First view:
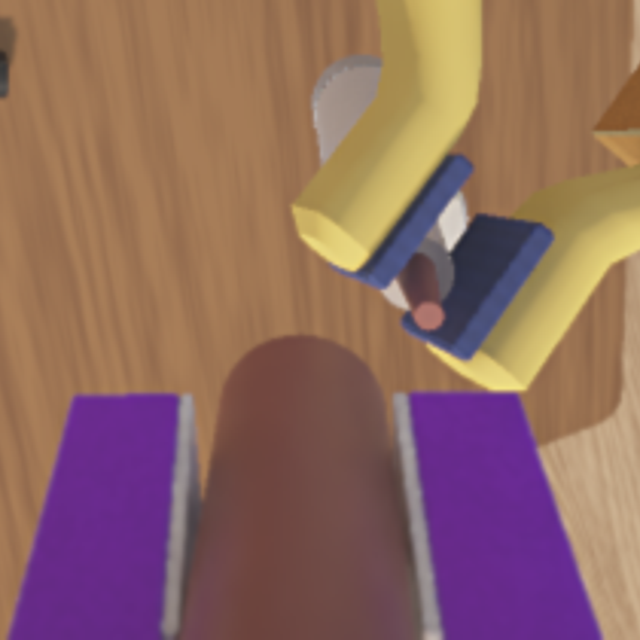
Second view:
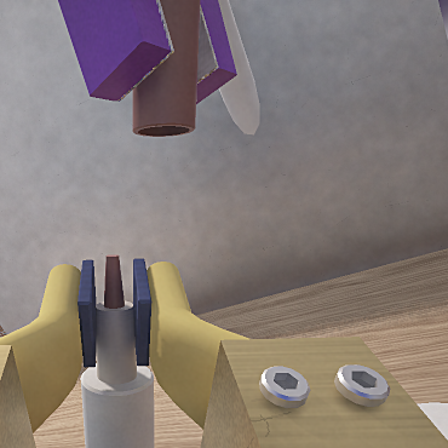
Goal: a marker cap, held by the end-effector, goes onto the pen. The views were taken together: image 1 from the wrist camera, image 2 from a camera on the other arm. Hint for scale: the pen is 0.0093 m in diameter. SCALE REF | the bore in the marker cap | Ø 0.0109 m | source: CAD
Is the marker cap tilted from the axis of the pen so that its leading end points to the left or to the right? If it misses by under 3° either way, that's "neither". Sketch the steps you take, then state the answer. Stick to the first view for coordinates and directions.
Leading end at [302, 414]
20 mm back along its center line: [299, 581]
If it were straight, that would be at [311, 582]
The difference has a component of 11.2 px to the left
At about 16.33 px/mm, that's 11.2 / 16.33 = 0.7 mm
Its tail end leans asin(0.7 / 20) = 2° that way, so its leading end points to the right
Answer: neither
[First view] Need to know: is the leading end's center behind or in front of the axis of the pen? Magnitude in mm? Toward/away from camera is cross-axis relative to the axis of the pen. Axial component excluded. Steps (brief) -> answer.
The first view: leading end at [302, 414], pen at [428, 316]
The second view: leading end at [163, 131], pen at [112, 255]
Let g be the gap along the axis, d the offset away from the first view's camera, and s the offset to the right in the first view
s ≈ -12.4 mm
In the first view it looks 4.4 mm out along the axis: 0.42 g + 0.9 d + 0.11 s = 4.4
In the second view it looks 25.8 mm out along the axis: 0.99 g + 0.1 d - 0.12 s = 25.8
Solving: g = 25.1 mm, d = -5.3 mm
Answer: in front, 5.3 mm
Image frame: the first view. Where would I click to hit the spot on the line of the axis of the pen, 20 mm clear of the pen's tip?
[461, 419]
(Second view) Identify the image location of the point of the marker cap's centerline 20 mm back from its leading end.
[165, 23]
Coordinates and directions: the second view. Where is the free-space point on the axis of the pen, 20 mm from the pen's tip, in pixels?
[108, 155]
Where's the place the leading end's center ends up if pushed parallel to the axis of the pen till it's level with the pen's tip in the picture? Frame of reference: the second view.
[163, 249]
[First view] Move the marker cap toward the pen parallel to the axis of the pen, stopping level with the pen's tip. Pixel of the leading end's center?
[296, 286]
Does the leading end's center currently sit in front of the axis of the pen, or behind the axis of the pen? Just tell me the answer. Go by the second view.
behind
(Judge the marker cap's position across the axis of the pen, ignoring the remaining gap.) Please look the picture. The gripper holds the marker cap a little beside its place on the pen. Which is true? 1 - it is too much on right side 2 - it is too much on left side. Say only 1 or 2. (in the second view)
1
